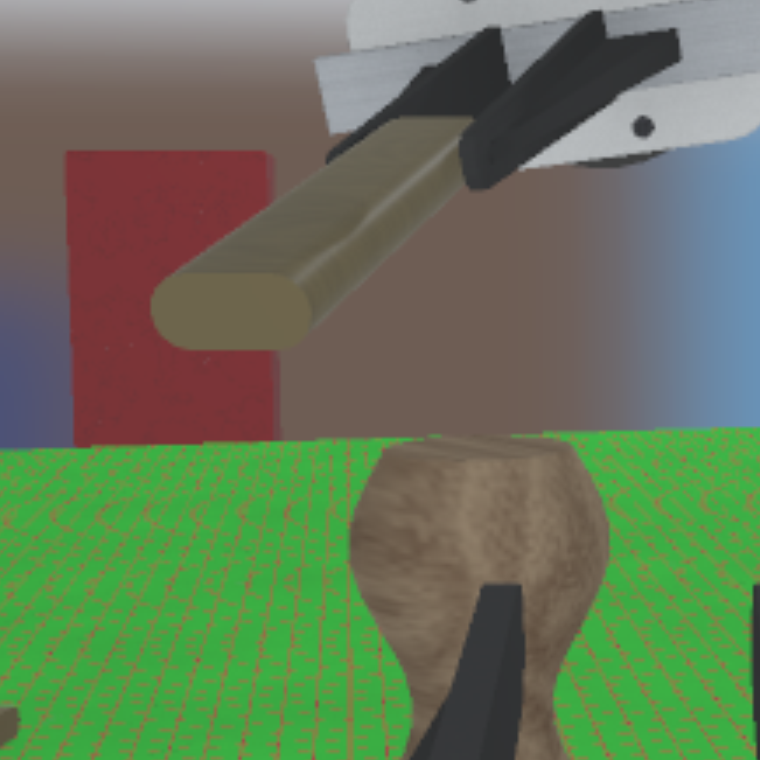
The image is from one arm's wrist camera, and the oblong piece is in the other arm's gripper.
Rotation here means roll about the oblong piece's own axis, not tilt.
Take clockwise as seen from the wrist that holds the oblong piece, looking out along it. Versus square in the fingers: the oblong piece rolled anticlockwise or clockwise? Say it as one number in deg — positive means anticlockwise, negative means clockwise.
7

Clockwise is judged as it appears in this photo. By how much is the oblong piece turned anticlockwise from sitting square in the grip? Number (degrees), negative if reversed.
-7
